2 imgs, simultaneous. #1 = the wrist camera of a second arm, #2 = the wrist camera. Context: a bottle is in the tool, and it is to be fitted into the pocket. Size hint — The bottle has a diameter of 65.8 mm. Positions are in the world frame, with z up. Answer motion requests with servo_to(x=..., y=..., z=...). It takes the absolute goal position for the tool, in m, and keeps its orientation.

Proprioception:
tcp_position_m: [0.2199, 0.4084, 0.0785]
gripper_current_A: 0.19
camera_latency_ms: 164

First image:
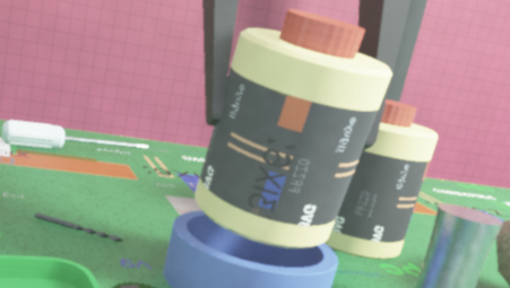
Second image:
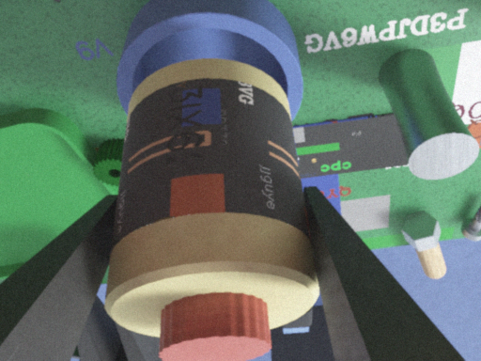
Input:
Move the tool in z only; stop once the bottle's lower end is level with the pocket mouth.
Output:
servo_to(x=0.2199, y=0.4084, z=0.0665)
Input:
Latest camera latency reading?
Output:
164 ms
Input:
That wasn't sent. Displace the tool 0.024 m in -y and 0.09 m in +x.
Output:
servo_to(x=0.3099, y=0.3844, z=0.0785)
